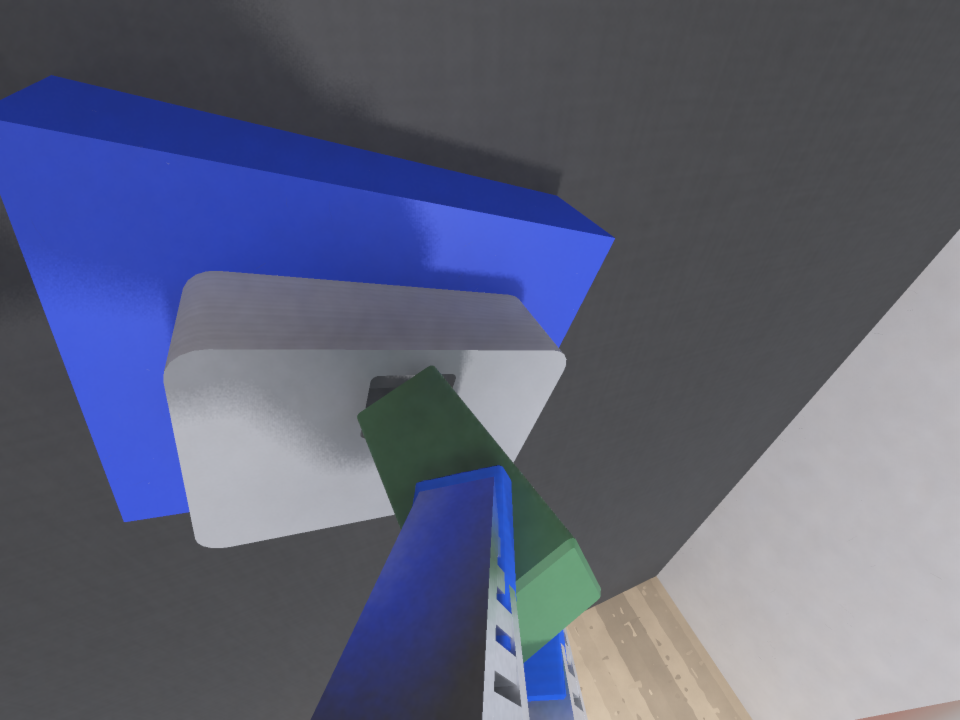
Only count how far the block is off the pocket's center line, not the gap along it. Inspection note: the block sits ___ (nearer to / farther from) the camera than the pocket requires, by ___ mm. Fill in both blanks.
Nearer to, 2.9 mm

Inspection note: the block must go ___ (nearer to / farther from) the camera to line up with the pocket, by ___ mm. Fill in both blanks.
Farther from, 2.9 mm

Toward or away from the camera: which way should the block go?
Away from the camera

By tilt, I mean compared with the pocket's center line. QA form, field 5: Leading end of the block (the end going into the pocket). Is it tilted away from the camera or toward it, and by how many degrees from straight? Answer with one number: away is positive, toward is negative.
12°

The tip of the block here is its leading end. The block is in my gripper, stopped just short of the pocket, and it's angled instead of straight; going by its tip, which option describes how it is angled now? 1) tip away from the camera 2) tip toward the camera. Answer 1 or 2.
1

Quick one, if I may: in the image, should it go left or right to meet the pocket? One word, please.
left

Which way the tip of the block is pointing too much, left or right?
It points too much to the left.
